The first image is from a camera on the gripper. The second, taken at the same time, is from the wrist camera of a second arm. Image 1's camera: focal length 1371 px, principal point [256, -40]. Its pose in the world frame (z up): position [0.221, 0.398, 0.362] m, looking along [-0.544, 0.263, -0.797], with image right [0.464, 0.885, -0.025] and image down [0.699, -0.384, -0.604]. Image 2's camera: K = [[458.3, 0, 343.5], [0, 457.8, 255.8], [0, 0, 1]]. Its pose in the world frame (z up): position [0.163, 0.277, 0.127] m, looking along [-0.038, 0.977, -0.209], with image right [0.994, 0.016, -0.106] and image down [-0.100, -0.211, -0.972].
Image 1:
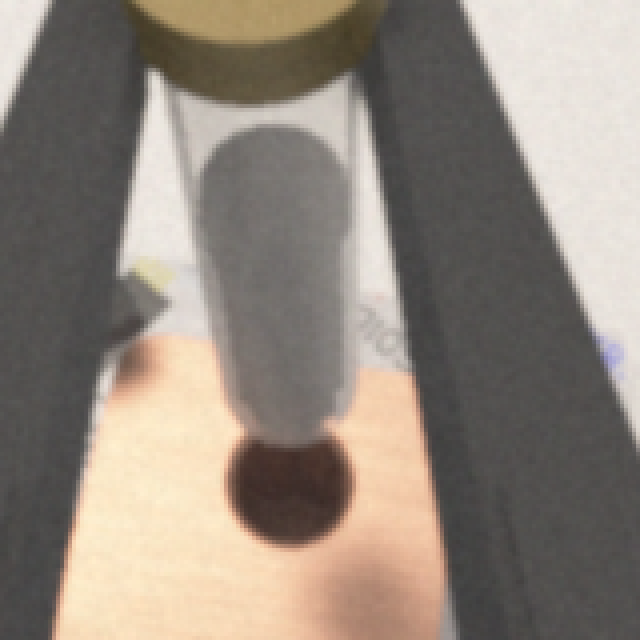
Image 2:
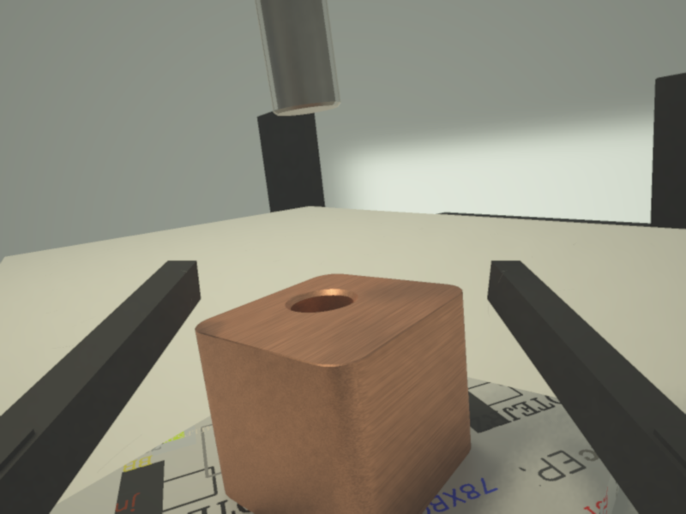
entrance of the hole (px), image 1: [289, 480]
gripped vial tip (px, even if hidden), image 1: [289, 379]
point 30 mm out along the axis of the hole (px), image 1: [288, 431]
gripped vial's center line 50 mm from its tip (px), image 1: [276, 237]
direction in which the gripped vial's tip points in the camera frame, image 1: [0.05, 0.62, 0.78]
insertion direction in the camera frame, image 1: [0.03, 0.60, 0.80]
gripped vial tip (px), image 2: [307, 110]
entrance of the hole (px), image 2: [321, 300]
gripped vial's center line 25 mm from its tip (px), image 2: [295, 29]
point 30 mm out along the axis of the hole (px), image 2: [311, 218]
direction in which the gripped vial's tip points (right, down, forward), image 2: [0.14, 0.97, 0.22]
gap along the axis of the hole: 65.6 mm
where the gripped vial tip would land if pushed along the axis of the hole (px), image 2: [330, 300]
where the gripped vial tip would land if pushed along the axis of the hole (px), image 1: [291, 497]

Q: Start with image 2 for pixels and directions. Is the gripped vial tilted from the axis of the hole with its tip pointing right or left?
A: right

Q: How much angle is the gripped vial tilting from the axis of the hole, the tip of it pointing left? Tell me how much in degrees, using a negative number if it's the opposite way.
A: -2

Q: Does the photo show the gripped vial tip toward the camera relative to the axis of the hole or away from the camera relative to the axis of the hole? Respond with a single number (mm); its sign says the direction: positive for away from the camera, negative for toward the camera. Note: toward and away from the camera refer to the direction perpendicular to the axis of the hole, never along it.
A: -1.5
